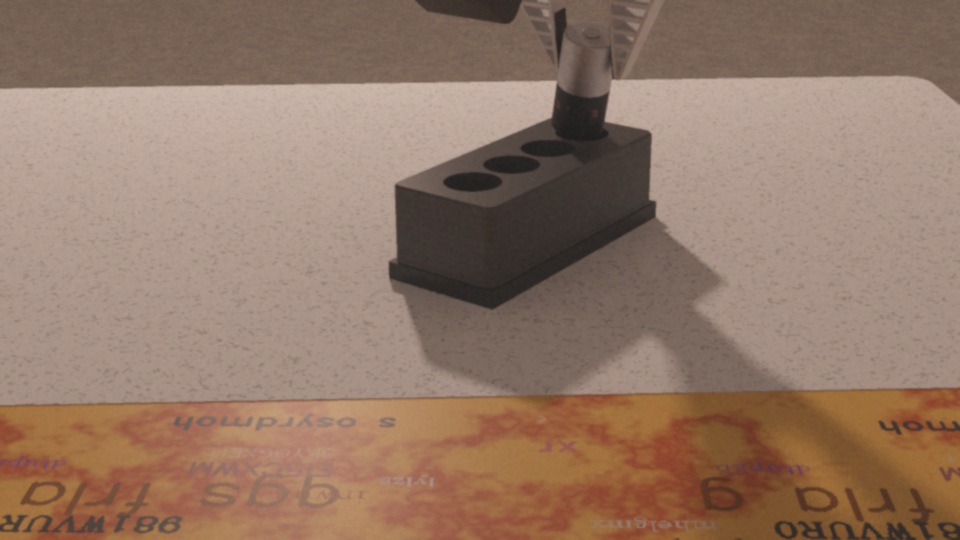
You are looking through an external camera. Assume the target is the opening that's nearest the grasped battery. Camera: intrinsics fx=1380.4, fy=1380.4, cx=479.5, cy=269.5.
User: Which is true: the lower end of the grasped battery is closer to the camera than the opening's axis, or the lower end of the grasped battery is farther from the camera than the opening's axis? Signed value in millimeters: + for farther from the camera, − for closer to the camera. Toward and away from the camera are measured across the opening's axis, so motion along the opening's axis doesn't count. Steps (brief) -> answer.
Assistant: Lower end at [577, 125], opening at [581, 133]
Gap along the axis ≈ 4.4 mm
Pushed straight in, it lands at [577, 134]
Its miss has a component of 1.0 px closer to the camera
Scale that way ≈ 0.61 px/mm
Offset = 1.0 / 0.61 = 1.6 mm
Final answer: -1.6
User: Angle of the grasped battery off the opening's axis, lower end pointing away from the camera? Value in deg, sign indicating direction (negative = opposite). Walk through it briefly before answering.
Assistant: If it were straight, the grasped battery would be seen about 73° from end-on
It's seen about 59° from end-on
Its back end leans 73 - 59 = 14° closer to the camera, so its lower end points farther from the camera
Final answer: 14
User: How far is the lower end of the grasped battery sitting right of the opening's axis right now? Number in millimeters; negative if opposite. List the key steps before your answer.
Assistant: Lower end at [577, 125], opening at [581, 133]
Gap along the axis ≈ 4.4 mm
Pushed straight in, it lands at [577, 134]
Its miss has a component of 4.9 px left
Scale that way ≈ 2.04 px/mm
Offset = 4.9 / 2.04 = 2.4 mm
Final answer: -2.4
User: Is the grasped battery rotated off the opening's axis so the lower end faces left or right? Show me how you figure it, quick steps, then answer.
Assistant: Lower end at [577, 125]
50 mm back along its center line: [591, 34]
If it were straight, that would be at [579, 24]
The difference has a component of 12.5 px right
At about 2.13 px/mm, that's 12.5 / 2.13 = 5.9 mm
Its back end leans asin(5.9 / 50) = 7° that way, so its lower end points left
Final answer: left
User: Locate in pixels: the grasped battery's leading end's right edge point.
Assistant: [603, 128]
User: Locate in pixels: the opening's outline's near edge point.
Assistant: [581, 141]
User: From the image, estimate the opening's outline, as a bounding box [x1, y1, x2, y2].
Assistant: [555, 125, 608, 141]
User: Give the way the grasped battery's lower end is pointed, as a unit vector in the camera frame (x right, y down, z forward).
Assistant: [-0.09, 0.78, 0.61]
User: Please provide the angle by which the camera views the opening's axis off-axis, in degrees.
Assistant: 73 deg
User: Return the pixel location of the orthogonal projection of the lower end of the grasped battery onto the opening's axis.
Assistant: [582, 124]
